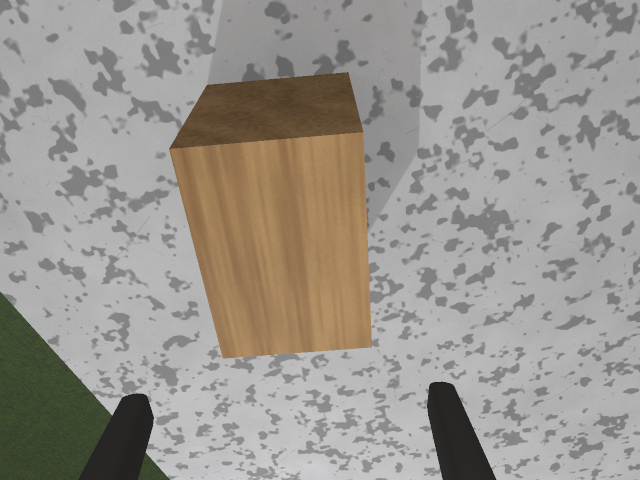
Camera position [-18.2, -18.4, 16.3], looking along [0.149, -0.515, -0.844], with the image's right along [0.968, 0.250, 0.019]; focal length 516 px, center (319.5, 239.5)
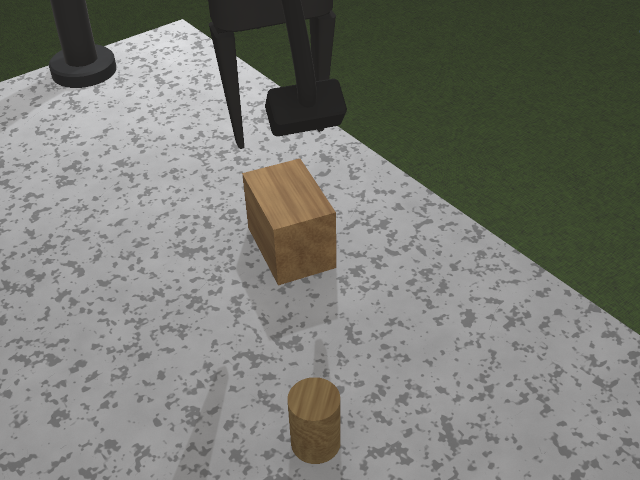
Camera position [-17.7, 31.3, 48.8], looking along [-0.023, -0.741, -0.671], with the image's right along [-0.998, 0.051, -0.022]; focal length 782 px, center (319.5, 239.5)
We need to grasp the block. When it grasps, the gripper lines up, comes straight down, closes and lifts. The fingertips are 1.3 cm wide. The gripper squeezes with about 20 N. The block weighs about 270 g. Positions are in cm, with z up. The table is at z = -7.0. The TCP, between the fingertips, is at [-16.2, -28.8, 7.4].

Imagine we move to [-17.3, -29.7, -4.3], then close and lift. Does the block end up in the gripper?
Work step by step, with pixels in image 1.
Open fingertips: [190, 208] and [347, 202]
Their height above the table: 2.7 cm
Way in: a finger hits the block at [355, 270].
Answer: No

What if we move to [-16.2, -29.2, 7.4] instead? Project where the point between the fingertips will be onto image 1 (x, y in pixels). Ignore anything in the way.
[285, 413]

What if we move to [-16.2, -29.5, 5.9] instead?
[285, 376]

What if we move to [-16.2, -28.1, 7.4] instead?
[295, 383]

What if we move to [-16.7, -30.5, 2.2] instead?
[269, 315]
